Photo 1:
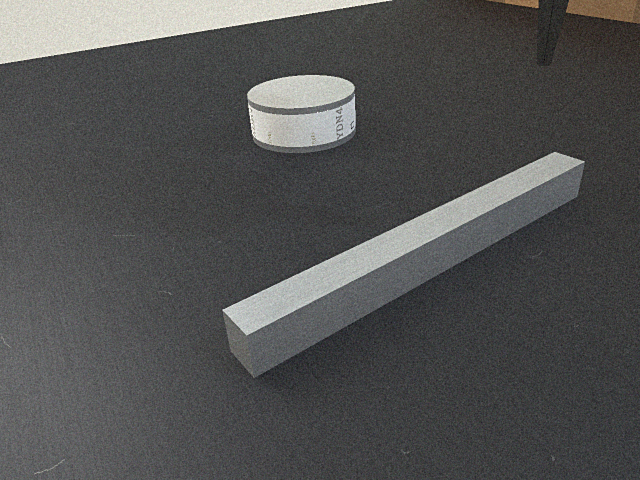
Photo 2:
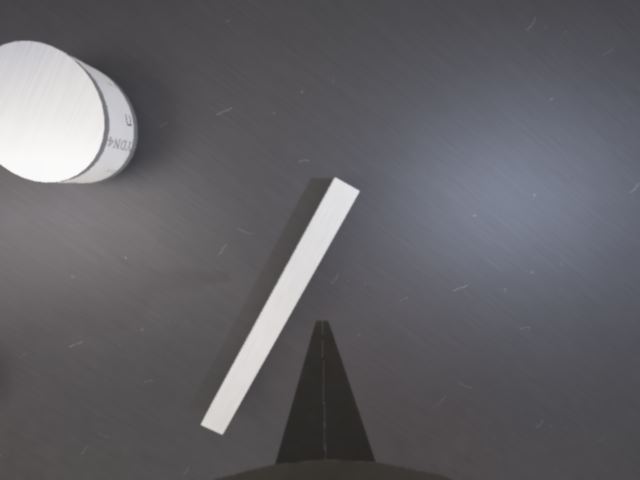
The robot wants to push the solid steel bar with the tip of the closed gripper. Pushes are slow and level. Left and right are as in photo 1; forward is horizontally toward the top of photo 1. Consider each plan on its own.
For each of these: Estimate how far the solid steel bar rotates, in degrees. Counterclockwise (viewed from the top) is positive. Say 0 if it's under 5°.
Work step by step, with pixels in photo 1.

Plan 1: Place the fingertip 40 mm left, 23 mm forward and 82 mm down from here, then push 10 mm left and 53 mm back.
Center of mass: [434, 242]
Path: [433, 206] to [432, 261]
Looking along the push, its line passes 1 mm right of the center of mass.
That leaves almost no lever to turn it.
Answer: 0

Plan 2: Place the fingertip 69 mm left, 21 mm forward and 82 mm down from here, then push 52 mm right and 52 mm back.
Center of mass: [434, 242]
Path: [380, 212] to [500, 260]
Looking along the push, its line passes 5 mm left of the center of mass.
Pushing on the left turns it clockwise.
Answer: -17

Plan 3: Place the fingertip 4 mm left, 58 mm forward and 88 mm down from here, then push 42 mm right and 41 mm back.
Center of mass: [434, 242]
Path: [480, 185] to [576, 215]
Looking along the push, its line passes 77 mm left of the center of mass.
Pushing on the left turns it clockwise.
Answer: -18

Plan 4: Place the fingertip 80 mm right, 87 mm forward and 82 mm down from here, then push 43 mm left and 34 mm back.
Center of mass: [434, 242]
Path: [599, 148] to [552, 174]
The line of the push goes through the center of mass.
That leaves almost no lever to turn it.
Answer: 0

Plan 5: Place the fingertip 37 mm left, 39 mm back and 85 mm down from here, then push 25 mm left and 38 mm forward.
Center of mass: [434, 242]
Path: [463, 276] to [399, 235]
Looking along the push, its line passes 9 mm left of the center of mass.
Pushing on the left turns it clockwise.
Answer: -16

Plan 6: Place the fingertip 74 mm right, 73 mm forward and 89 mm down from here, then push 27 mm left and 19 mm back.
Center of mass: [434, 242]
Path: [597, 169] to [565, 185]
The line of the push goes through the center of mass.
That leaves almost no lever to turn it.
Answer: 0
